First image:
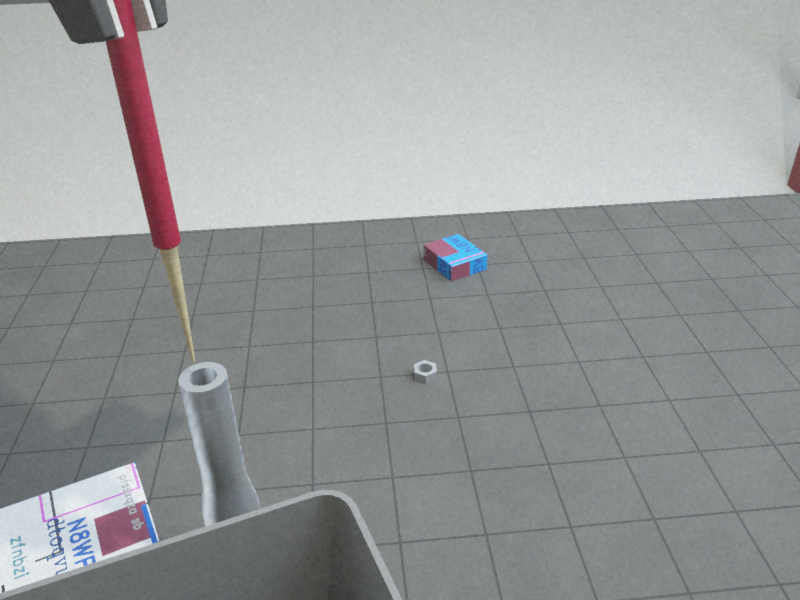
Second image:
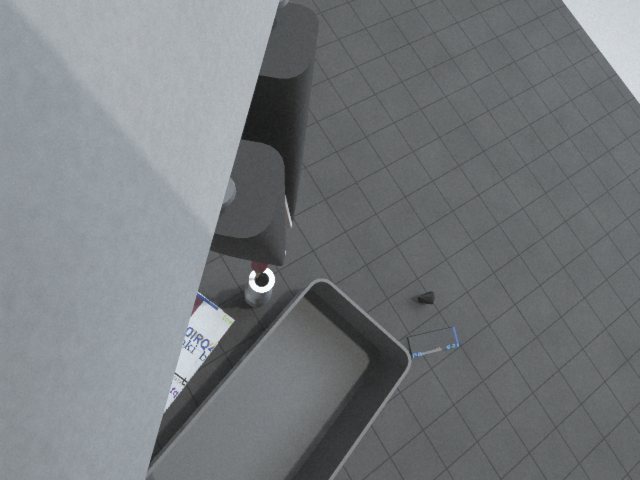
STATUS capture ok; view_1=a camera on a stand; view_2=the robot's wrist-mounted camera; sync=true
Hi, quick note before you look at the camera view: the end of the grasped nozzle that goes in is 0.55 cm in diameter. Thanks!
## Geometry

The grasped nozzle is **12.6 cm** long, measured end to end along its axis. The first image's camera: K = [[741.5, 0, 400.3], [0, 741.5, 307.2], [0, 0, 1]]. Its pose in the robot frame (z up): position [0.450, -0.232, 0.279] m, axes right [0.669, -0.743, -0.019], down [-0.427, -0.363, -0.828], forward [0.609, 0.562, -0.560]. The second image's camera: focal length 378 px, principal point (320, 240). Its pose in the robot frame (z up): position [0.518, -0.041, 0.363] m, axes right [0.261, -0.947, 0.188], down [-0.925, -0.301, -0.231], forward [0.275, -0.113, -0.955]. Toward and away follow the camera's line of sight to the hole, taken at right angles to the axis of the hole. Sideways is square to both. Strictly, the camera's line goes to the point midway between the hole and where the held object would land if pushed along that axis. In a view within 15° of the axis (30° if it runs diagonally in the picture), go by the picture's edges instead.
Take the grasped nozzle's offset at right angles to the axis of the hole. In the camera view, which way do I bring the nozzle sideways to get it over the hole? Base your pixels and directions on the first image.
To the right

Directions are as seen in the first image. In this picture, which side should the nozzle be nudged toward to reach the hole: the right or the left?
It should be nudged toward the right.

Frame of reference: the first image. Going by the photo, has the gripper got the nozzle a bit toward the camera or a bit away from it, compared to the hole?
A bit away from the camera, 3 mm.

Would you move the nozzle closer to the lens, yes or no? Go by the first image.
Yes
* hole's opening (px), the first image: (202, 376)
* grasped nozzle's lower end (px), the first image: (193, 360)
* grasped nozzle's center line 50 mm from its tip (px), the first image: (165, 236)
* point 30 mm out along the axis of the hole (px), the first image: (187, 306)
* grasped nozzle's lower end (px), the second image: (256, 277)
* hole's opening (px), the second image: (261, 279)
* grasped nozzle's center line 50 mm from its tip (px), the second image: (259, 264)
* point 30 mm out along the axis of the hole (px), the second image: (263, 272)
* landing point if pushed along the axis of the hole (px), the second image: (256, 278)
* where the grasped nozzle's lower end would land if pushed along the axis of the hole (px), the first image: (196, 373)

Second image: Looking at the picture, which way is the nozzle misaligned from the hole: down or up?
Up

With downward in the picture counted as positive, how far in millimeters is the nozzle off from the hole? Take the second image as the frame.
-1 mm

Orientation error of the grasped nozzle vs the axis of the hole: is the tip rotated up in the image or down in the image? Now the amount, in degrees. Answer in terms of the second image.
0.0 degrees
